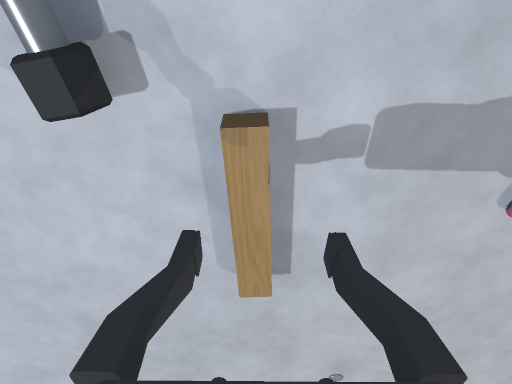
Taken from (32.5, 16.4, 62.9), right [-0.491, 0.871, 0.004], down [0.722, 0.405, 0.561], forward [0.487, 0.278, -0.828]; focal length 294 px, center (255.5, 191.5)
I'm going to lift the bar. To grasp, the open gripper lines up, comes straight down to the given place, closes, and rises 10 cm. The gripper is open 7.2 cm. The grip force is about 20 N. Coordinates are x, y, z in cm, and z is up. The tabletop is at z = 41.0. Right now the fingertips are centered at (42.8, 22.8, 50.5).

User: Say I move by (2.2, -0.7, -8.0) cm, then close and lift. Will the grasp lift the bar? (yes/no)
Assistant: yes

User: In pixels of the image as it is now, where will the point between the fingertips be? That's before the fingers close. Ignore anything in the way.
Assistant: (240, 190)

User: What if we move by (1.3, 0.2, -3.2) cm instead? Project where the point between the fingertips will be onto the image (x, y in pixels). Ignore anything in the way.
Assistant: (255, 224)

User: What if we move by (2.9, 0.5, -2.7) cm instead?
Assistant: (248, 245)

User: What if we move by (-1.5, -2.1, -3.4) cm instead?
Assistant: (246, 179)

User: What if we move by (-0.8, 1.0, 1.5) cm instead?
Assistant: (287, 261)
